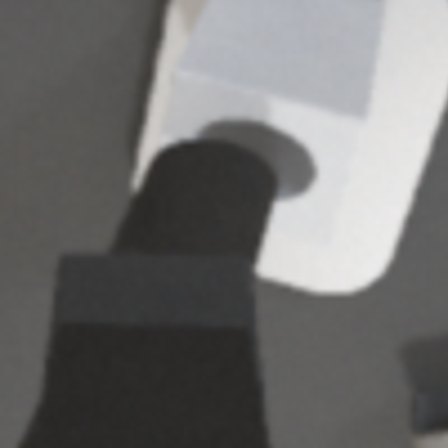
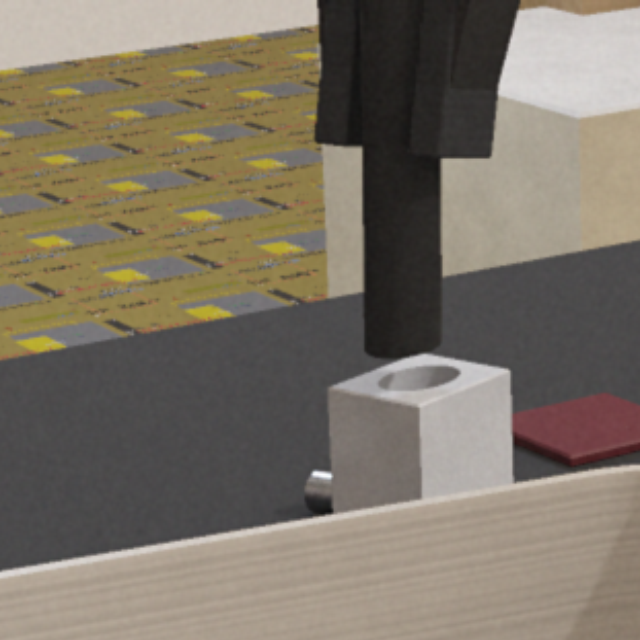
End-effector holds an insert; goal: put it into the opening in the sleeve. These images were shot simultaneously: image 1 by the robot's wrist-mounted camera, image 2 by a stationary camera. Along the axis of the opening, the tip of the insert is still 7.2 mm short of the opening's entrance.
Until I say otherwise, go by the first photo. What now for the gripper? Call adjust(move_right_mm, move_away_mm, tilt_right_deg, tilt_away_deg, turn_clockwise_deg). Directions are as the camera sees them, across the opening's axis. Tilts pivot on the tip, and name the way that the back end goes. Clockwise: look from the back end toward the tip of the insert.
adjust(4.3, -0.4, 0, -2, 10)
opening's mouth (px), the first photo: (252, 161)
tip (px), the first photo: (212, 178)
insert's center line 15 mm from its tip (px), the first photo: (189, 242)
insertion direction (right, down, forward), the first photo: [0.28, -0.46, 0.84]
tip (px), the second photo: (403, 344)
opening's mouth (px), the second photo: (419, 378)
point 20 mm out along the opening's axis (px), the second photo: (415, 269)
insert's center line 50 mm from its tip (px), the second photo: (401, 67)
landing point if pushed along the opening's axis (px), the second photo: (404, 383)
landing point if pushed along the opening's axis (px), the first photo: (221, 153)

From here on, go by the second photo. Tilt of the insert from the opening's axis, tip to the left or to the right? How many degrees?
left, 1.6 deg
